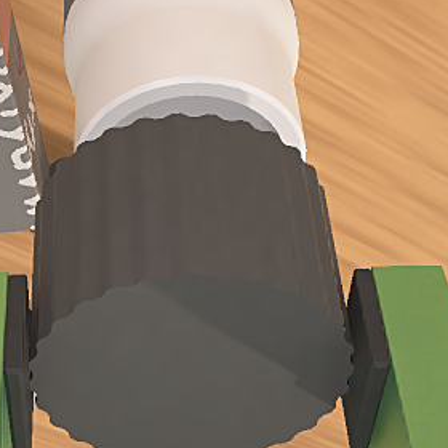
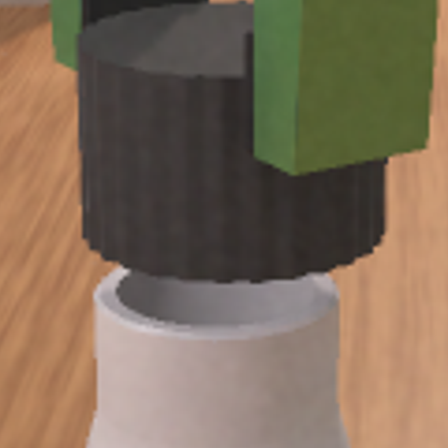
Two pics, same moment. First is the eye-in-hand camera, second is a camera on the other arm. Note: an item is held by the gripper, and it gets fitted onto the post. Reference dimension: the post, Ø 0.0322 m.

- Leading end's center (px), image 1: (180,219)
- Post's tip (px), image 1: (190,166)
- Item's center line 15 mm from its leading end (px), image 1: (186,308)
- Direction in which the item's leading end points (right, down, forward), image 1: [-0.03, -0.71, 0.70]
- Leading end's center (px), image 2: (233,229)
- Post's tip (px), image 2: (216,288)
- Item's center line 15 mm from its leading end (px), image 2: (233,117)
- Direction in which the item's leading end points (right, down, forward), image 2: [0.01, 0.94, 0.33]
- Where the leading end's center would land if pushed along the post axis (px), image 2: (234,290)
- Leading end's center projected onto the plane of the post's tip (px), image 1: (177,174)
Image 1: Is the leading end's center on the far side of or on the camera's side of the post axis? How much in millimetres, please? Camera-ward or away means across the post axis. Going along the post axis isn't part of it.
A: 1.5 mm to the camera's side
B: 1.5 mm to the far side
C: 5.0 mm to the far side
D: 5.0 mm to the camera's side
B
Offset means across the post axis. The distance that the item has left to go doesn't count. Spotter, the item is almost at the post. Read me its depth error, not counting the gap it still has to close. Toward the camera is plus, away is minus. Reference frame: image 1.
-1.5 mm
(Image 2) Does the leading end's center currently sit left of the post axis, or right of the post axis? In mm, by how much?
2.3 mm right
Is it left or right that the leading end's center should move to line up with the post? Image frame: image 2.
Left
